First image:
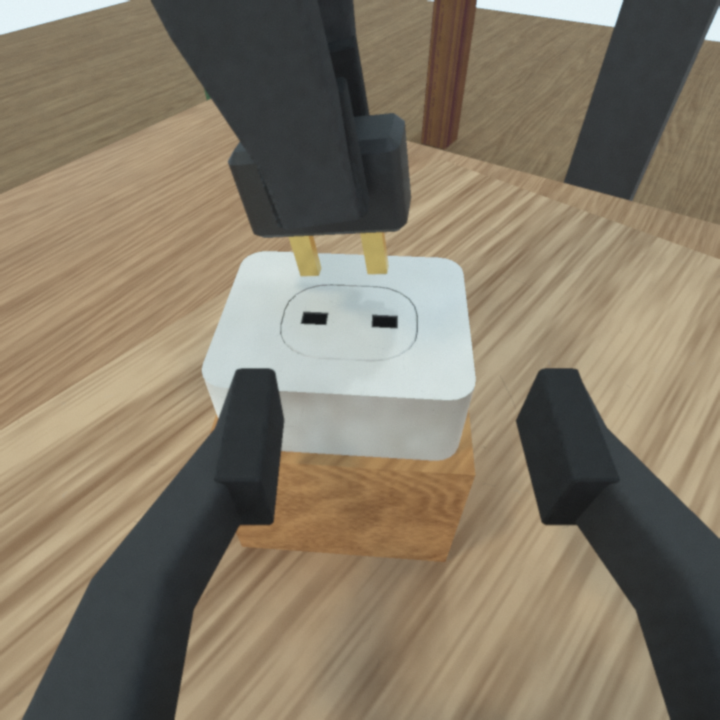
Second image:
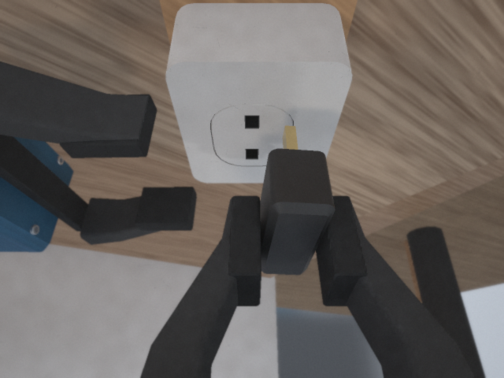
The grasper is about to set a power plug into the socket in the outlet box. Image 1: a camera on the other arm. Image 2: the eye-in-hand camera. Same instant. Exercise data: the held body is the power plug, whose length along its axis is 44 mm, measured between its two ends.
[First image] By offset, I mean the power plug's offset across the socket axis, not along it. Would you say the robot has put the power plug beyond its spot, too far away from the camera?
Yes
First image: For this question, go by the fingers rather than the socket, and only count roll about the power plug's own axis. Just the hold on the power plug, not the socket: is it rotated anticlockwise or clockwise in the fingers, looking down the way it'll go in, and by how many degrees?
Clockwise, 5°
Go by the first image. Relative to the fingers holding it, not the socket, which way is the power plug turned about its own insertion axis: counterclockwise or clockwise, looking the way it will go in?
Clockwise
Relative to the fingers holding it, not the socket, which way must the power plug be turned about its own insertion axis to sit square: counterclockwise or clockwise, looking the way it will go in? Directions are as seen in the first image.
Counterclockwise
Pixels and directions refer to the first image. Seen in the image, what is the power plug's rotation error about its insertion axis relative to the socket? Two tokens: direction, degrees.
clockwise 5
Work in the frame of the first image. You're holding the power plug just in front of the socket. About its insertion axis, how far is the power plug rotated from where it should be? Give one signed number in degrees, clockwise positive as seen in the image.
+5°
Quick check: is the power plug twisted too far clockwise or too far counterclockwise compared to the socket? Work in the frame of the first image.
clockwise
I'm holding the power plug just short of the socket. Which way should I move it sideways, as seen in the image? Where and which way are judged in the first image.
Right.
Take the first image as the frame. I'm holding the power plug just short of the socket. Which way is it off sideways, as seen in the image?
Left.
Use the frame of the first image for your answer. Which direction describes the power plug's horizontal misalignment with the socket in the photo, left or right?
Left
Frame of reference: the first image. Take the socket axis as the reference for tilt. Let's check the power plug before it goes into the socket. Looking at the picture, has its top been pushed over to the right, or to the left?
Left
